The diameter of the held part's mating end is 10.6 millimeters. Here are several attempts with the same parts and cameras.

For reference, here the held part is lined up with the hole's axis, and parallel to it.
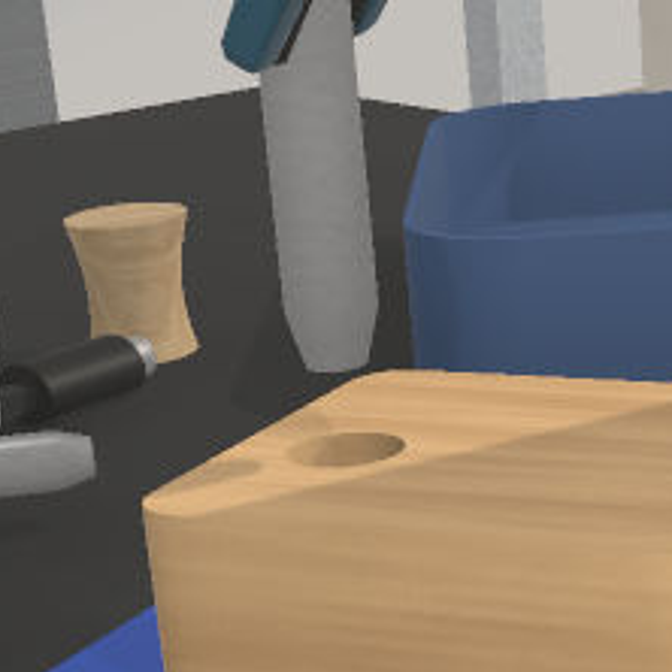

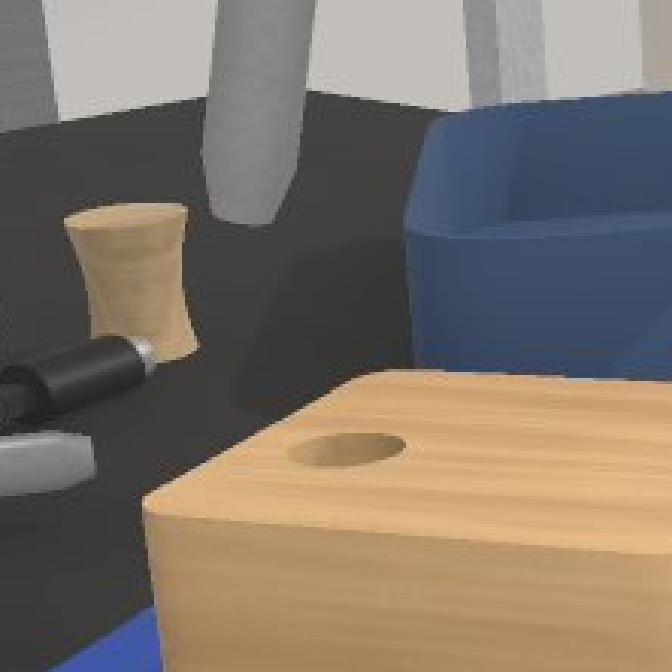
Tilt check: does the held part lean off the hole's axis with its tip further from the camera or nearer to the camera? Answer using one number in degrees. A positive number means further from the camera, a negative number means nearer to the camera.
4

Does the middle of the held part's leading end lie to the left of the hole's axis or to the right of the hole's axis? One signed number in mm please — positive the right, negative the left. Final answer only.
-8.8

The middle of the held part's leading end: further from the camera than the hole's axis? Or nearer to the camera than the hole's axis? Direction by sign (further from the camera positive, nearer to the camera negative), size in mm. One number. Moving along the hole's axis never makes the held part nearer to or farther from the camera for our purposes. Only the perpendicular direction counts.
4.4

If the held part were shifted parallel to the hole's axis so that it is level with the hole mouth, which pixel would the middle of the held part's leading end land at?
(268, 446)

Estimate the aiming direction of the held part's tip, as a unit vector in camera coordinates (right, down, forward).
[-0.15, 0.89, 0.42]

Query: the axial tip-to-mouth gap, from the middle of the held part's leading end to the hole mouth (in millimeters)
26.9
